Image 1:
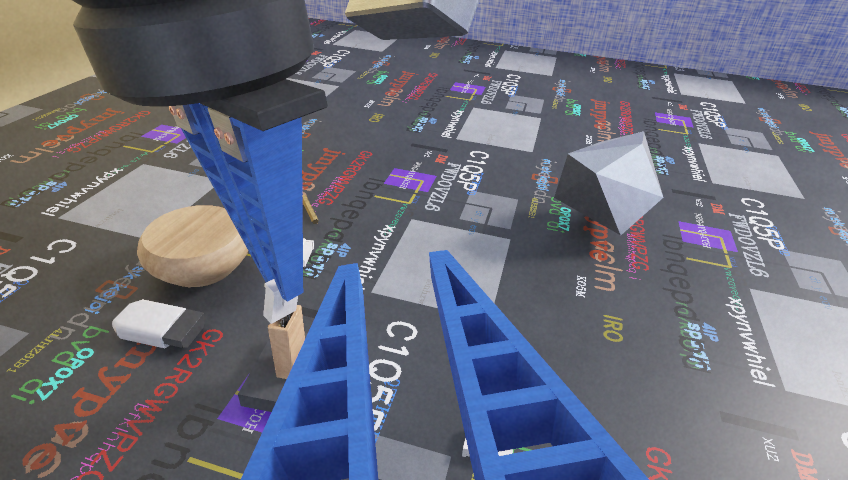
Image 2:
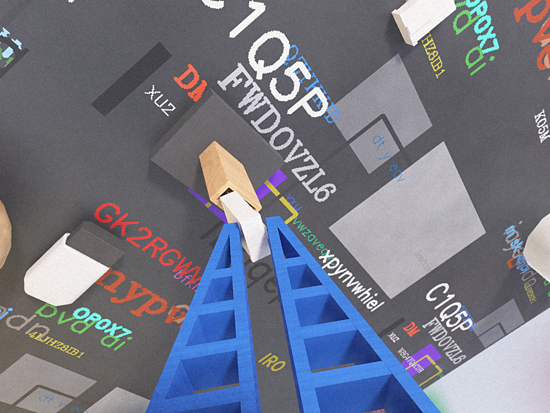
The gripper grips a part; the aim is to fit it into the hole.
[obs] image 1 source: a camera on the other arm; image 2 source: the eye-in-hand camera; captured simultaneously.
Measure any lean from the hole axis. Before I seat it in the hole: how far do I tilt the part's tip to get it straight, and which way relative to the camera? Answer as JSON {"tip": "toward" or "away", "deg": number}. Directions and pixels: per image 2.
{"tip": "toward", "deg": 5}

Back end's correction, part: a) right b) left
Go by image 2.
b

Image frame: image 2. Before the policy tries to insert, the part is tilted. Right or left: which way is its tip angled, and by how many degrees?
Left, 11 degrees

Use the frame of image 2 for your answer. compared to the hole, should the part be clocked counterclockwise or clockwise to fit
counterclockwise

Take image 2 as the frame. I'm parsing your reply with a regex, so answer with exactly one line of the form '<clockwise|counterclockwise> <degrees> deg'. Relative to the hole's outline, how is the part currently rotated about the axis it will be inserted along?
clockwise 31 deg

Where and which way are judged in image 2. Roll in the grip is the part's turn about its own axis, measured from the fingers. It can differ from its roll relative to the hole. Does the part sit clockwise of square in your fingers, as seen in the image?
No

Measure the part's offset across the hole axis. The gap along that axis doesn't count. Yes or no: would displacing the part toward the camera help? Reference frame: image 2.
Yes

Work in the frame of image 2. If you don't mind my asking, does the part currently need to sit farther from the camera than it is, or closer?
closer

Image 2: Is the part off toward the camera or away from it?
away

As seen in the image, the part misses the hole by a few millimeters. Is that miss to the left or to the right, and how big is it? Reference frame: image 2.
To the left, 2.2 mm

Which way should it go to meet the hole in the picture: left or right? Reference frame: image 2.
Right

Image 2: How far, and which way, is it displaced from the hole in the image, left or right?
2.2 mm left
